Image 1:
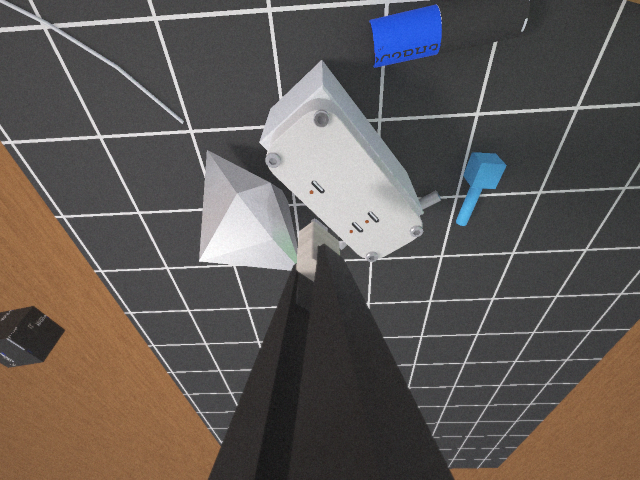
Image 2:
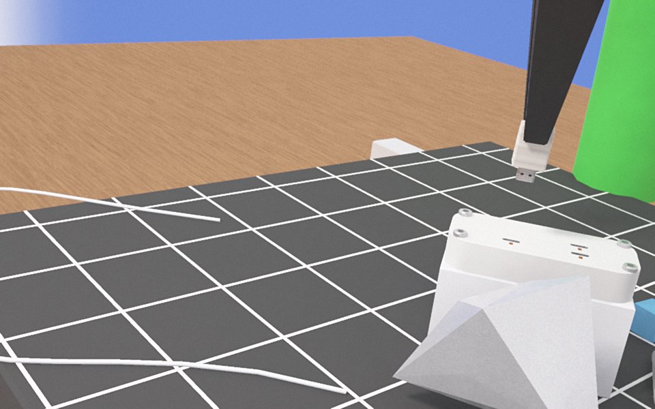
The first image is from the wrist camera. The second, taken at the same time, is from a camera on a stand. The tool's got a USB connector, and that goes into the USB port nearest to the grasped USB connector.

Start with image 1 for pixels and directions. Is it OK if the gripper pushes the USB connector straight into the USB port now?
Not yet. Swing the USB connector's back end 2.5 degrees nearer to the camera, pivoting on its tip. Twist it 3.3 degrees clockwise, as seen from its back end. Shift the USB connector 0.6 mm to the left. Then slide it straight in.

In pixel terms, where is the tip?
(319, 224)

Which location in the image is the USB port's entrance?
(318, 187)

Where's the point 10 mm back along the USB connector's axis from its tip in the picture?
(319, 241)

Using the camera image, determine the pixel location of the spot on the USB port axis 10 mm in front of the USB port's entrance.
(318, 198)

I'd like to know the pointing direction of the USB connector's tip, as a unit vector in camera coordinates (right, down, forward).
[0.01, -0.68, 0.73]

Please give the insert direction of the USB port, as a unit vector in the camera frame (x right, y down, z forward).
[0.00, -0.65, 0.76]

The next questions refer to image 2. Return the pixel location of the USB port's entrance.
(511, 240)

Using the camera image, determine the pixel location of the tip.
(524, 180)

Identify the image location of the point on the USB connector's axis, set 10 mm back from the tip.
(529, 160)

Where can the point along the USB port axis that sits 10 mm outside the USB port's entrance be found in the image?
(515, 221)

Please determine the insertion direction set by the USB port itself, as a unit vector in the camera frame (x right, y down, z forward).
[-0.11, 0.92, 0.37]

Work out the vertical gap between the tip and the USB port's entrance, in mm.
30.1

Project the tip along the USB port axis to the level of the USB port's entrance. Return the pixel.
(511, 239)

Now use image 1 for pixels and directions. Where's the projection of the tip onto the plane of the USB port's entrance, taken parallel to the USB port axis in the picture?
(319, 186)
